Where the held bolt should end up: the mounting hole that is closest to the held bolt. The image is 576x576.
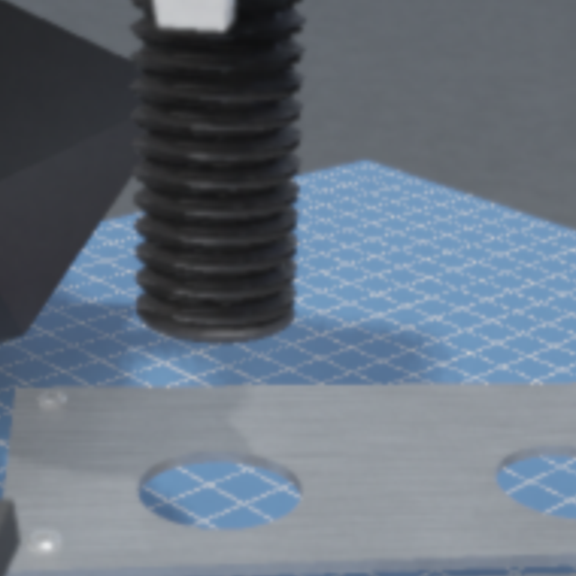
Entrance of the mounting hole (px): (220, 488)
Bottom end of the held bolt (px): (216, 316)
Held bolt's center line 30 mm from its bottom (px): (218, 65)
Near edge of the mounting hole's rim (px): (220, 529)
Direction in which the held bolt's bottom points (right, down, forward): [-0.07, 0.88, 0.47]

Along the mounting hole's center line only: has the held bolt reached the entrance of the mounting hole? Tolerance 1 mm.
No
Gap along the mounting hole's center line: 24 mm
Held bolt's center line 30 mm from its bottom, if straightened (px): (218, 67)
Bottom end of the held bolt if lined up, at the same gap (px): (221, 318)

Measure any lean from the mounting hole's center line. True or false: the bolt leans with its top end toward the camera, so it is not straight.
False

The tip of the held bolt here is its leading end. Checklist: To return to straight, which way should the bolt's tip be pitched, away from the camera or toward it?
The tip should be pitched 2° away from the camera.
